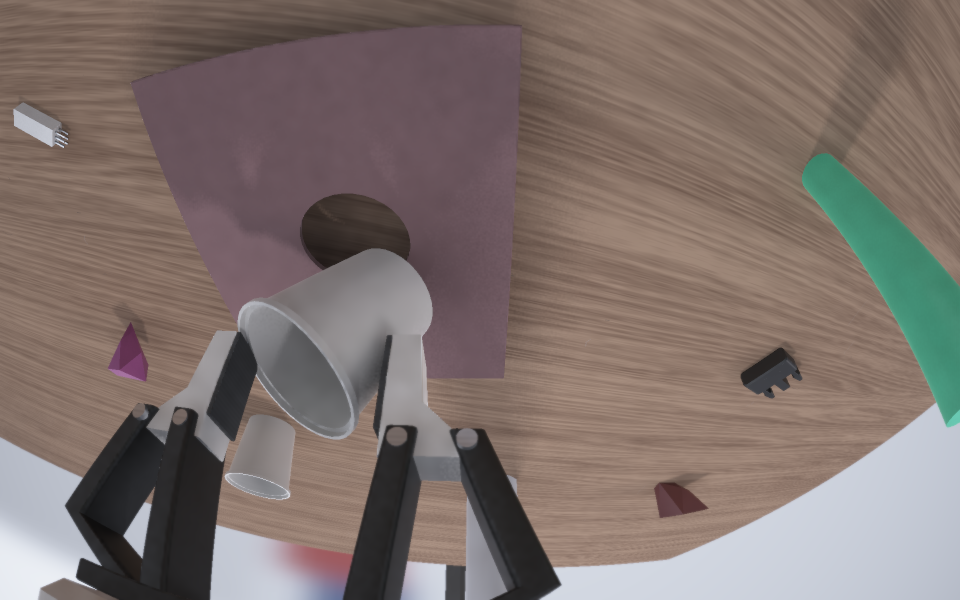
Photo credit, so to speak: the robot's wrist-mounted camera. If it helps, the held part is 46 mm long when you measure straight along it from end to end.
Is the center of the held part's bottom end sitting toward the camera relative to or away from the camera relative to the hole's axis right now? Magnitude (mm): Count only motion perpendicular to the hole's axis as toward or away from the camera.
11.6 mm away
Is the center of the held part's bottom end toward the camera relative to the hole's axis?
no
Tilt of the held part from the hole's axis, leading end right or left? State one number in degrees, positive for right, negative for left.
30.3
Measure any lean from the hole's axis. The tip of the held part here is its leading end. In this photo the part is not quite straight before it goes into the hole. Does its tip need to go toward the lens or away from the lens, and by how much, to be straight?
Toward the lens, 3.0°
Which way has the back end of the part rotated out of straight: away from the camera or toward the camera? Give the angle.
Toward the camera, 3.0°
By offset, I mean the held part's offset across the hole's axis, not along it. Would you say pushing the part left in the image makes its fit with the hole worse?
No
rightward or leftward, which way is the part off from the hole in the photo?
rightward
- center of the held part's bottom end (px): [389, 295]
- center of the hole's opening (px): [354, 241]
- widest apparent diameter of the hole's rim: 112 px
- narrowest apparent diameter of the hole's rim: 86 px
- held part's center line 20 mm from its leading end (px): [350, 326]
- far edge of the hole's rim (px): [346, 280]
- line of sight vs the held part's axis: 49.3°
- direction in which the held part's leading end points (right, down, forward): [0.46, -0.47, 0.75]
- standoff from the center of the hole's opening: 8.8 mm
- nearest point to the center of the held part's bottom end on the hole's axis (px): [348, 259]
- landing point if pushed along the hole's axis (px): [392, 277]
